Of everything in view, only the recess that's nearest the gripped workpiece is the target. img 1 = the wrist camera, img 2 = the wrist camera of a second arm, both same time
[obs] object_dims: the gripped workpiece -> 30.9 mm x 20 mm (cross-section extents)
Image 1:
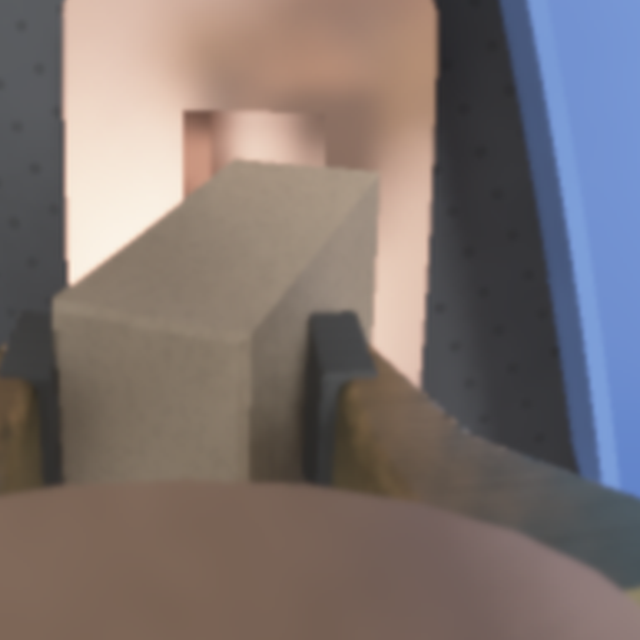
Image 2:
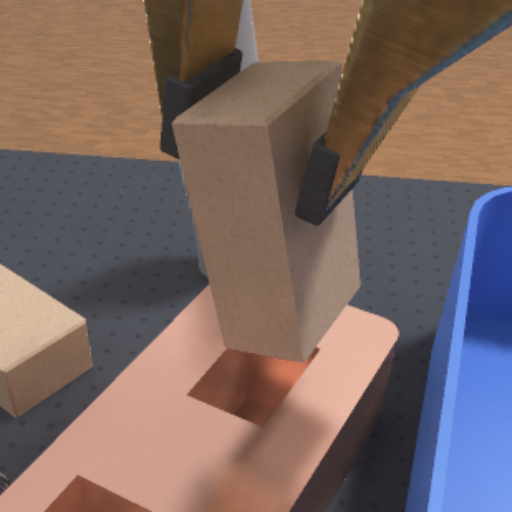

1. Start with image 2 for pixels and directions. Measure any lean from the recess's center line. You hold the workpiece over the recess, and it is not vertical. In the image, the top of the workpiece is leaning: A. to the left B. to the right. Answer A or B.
A

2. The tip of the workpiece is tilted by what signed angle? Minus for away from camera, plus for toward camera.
+5.1°

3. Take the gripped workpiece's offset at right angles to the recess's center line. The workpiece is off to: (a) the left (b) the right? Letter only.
b

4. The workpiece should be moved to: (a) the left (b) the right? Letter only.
a

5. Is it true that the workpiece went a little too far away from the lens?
No

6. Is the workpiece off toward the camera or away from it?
toward

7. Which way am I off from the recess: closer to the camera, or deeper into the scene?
Closer to the camera.
